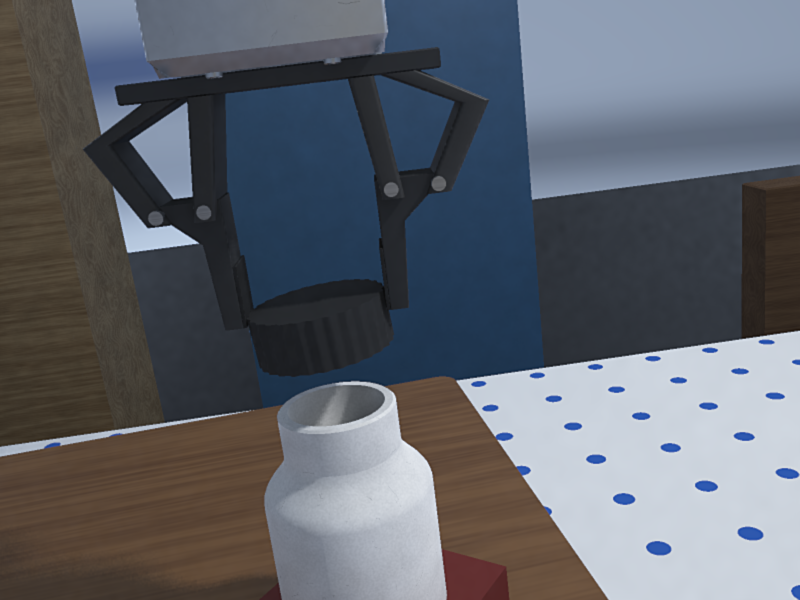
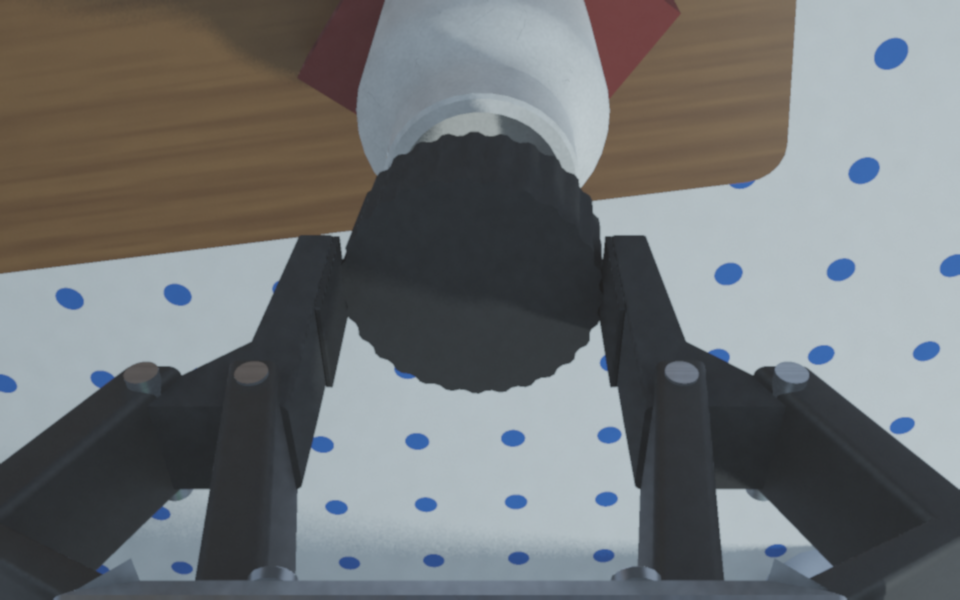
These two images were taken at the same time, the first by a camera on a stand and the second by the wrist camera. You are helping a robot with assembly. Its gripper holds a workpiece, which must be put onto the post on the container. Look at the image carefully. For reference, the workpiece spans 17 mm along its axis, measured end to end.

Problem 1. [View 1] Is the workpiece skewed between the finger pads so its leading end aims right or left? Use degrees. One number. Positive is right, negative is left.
5
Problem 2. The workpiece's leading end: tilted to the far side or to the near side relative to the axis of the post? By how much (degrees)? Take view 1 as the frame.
Near side, 1 degree
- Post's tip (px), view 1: (336, 404)
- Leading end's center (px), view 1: (327, 348)
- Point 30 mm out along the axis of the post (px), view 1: (323, 323)
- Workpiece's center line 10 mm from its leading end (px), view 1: (320, 321)
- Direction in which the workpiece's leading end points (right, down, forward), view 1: [0.19, 0.95, 0.26]
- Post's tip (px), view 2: (481, 187)
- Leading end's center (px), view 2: (479, 242)
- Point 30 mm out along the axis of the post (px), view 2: (480, 267)
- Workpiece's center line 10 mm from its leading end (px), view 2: (474, 271)
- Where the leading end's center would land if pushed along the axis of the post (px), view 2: (480, 188)
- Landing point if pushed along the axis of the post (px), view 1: (335, 404)
